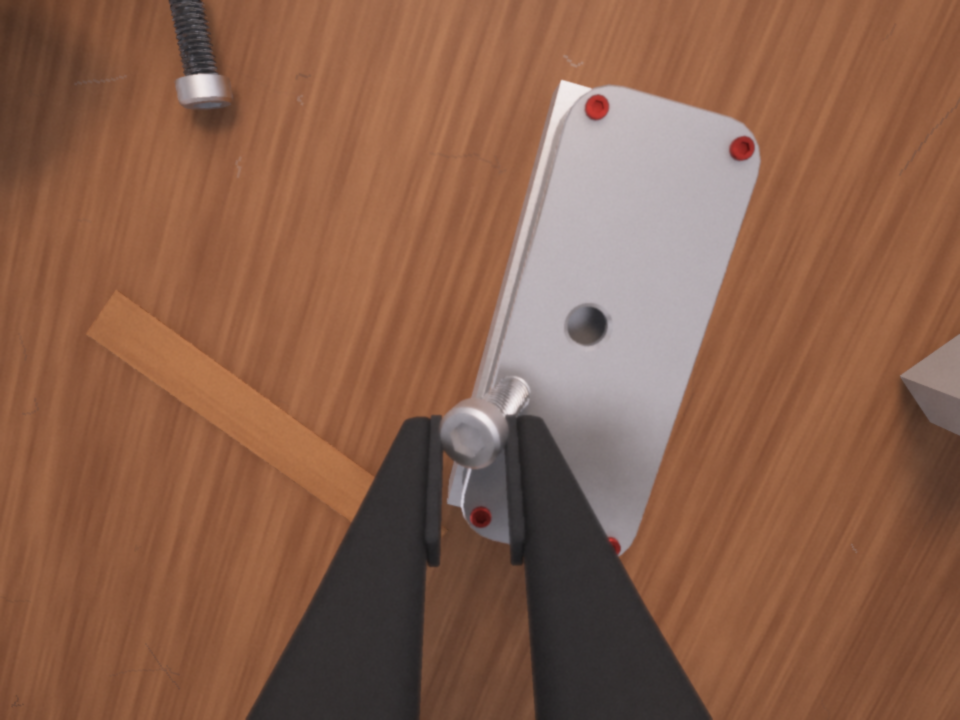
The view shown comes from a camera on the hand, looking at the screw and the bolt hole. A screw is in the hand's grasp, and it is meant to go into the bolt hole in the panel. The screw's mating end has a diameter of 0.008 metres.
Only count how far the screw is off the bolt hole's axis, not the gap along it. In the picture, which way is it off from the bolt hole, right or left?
left
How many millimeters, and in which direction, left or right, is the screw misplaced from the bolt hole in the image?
16 mm, left
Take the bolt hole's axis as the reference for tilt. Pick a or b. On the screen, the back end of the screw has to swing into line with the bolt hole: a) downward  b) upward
b
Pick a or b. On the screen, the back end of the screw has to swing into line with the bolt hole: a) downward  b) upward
b
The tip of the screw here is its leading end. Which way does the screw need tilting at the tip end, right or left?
Left
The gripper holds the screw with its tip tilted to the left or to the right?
The tip is tilted to the right.
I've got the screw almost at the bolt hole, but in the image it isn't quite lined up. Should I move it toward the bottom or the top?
top
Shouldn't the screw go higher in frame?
Yes
